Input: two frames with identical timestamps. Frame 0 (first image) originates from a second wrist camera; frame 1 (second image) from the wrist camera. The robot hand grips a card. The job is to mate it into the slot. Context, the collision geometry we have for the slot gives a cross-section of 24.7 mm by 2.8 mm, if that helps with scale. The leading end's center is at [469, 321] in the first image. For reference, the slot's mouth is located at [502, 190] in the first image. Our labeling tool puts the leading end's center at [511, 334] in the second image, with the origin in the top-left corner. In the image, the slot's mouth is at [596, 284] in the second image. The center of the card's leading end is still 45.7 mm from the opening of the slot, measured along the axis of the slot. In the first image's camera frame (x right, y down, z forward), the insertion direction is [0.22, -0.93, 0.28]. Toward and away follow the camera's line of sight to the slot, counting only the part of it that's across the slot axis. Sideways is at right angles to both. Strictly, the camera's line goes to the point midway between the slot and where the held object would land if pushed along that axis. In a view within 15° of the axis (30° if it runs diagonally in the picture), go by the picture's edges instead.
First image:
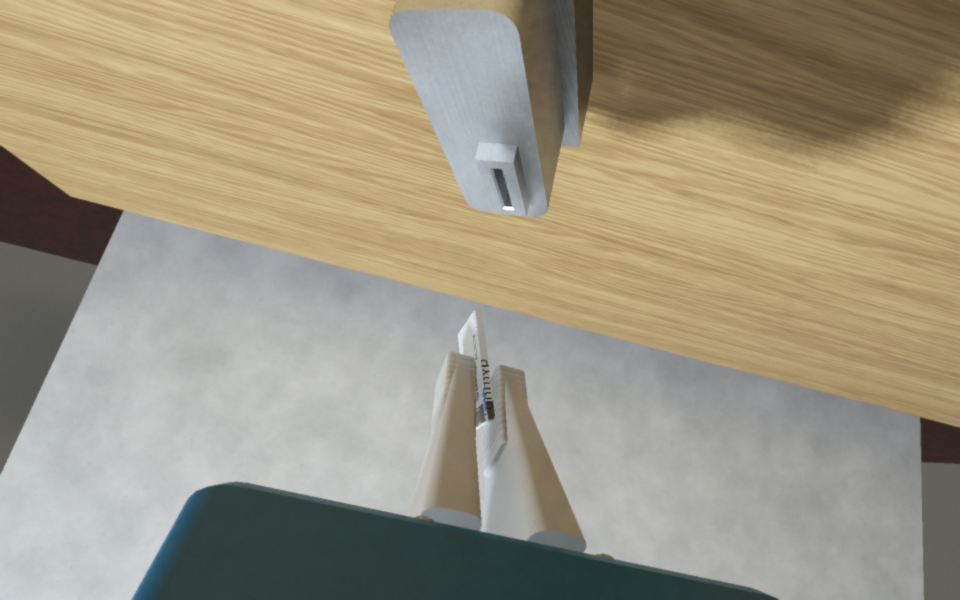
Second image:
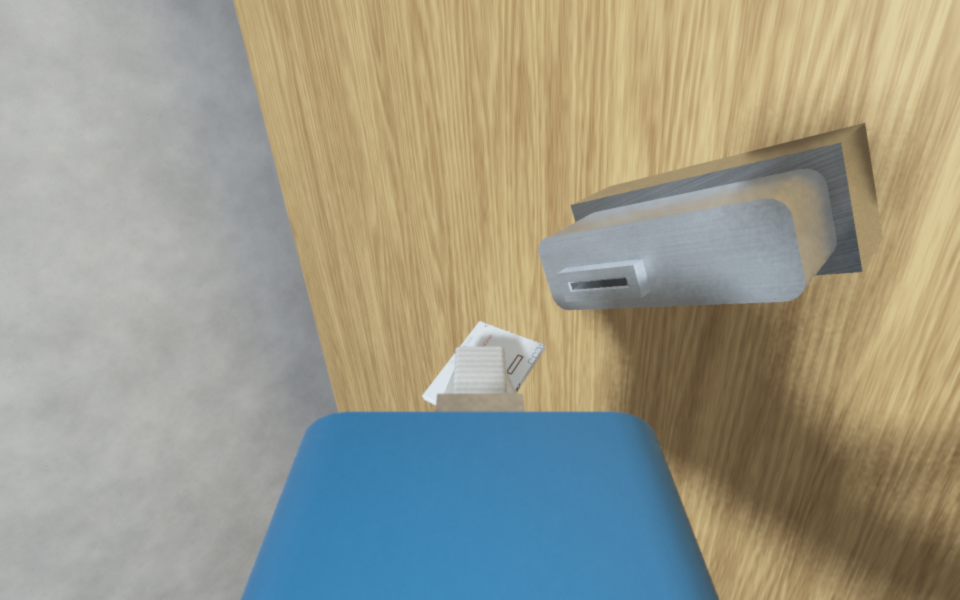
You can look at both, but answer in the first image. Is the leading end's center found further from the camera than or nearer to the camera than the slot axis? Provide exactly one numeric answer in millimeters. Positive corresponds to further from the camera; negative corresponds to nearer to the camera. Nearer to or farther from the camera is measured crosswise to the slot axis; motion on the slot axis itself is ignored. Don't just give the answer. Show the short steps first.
The first image: leading end at [469, 321], slot at [502, 190]
The second image: leading end at [511, 334], slot at [596, 284]
Let g be the gap along the axis, d the offset away from the first image's camera, and s the offset to the right in the first image
s ≈ -0.8 mm
In the first image it looks 41.5 mm out along the axis: 0.88 g + 0.48 d = 41.5
In the second image it looks -2.5 mm across the axis (down is positive): -0.65 d + 0.76 s = -2.5
Solving: g = 45.6 mm, d = 2.9 mm
Answer: 2.9
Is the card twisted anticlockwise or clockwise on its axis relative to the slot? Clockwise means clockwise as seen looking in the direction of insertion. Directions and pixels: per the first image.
clockwise
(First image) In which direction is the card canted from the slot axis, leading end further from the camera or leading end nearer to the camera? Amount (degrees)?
6° further
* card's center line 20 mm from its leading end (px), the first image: [476, 385]
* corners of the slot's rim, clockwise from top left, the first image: [492, 169], [500, 170], [512, 209], [504, 208]
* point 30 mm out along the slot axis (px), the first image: [483, 273]
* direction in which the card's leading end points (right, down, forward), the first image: [-0.11, -0.93, 0.35]
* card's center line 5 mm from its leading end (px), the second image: [503, 345]
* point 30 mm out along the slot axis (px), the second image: [548, 318]
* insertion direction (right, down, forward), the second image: [0.68, -0.39, 0.62]
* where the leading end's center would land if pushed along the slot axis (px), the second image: [590, 281]
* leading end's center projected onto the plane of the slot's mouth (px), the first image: [499, 193]
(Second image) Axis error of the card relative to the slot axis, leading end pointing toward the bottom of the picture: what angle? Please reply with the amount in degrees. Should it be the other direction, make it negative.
-18
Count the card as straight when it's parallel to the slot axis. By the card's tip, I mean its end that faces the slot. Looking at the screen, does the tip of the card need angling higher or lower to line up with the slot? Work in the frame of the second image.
Lower
